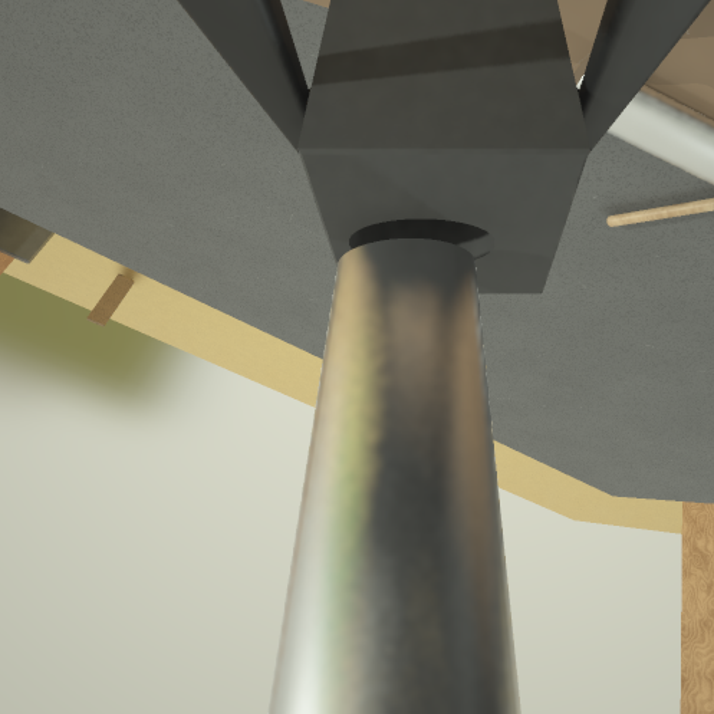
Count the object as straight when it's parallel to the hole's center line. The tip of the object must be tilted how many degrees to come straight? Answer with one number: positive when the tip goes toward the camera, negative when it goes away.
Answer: +12°
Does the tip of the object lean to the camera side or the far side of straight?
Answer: It leans to the far side, by 12°.
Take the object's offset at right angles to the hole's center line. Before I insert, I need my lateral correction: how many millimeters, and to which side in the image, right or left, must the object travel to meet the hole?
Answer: 2.8 mm, right
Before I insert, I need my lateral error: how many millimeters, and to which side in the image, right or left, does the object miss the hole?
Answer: 2.8 mm, left
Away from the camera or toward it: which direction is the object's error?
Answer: Toward the camera.
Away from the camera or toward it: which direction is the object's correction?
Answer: Away from the camera.
